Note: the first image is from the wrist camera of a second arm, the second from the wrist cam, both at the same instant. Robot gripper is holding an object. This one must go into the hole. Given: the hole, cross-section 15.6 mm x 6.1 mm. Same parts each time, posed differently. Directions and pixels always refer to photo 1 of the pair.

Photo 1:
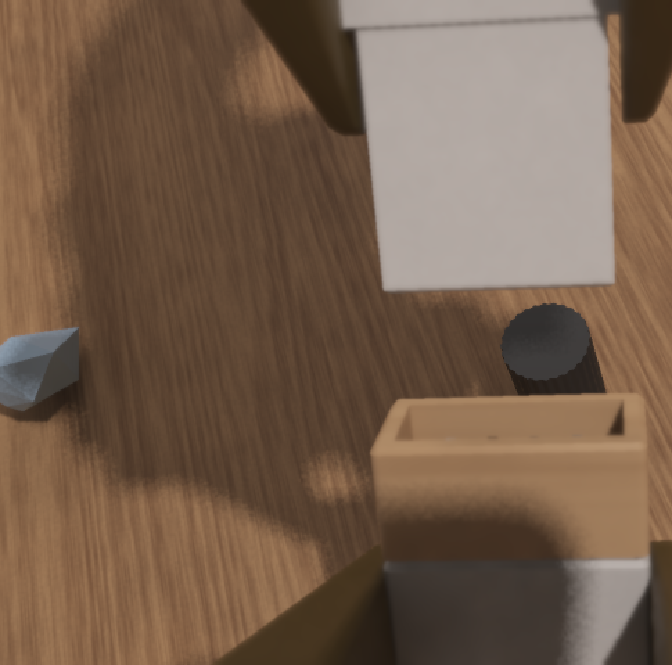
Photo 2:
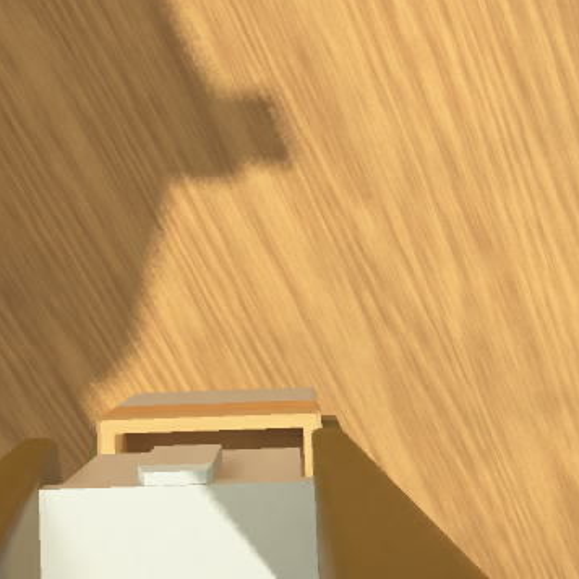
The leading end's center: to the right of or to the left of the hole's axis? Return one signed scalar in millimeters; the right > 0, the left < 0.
0.0
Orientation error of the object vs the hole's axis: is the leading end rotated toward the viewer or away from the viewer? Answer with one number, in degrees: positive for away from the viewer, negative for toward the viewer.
0
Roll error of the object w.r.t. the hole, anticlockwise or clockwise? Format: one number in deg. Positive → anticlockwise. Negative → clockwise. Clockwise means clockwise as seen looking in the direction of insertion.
0
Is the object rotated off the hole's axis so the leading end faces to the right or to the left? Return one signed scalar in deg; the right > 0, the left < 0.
0
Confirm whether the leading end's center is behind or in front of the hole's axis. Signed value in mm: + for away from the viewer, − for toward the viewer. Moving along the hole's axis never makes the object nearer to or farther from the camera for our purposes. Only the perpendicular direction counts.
0.0
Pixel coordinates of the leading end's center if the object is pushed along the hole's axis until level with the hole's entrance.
x=512, y=419
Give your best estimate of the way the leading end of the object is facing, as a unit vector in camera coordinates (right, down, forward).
[0.05, 0.94, 0.34]

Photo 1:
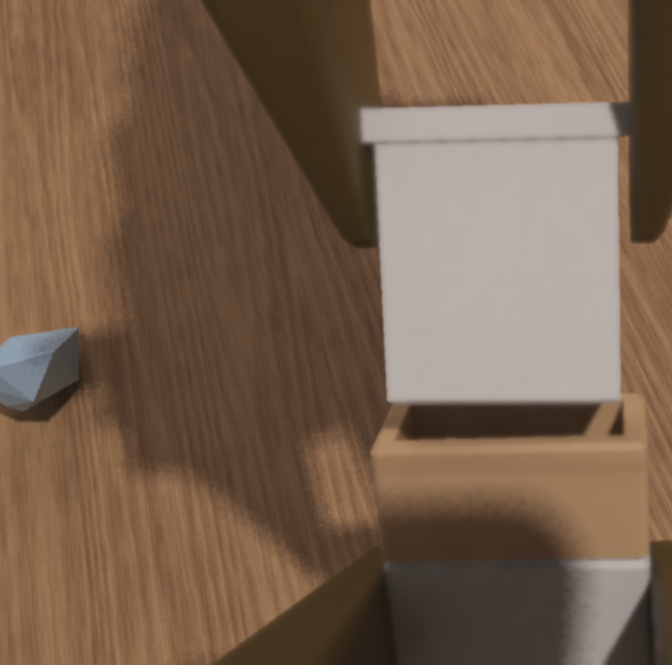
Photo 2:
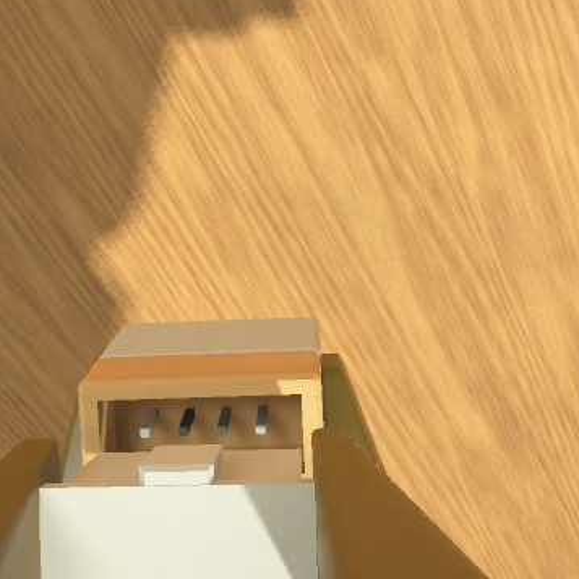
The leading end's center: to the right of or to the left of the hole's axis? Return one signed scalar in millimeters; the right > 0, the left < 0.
-0.2
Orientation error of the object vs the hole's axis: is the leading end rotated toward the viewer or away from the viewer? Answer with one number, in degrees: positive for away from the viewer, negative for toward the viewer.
-9
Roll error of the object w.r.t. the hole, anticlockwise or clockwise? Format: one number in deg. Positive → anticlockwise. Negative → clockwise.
-1
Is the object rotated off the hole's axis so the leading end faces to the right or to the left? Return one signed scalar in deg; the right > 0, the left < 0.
-2
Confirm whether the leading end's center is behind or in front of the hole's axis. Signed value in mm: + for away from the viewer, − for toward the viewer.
-3.0
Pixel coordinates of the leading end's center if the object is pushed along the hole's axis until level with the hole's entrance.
x=510, y=437
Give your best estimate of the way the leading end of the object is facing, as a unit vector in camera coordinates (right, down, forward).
[0.02, 0.98, 0.18]
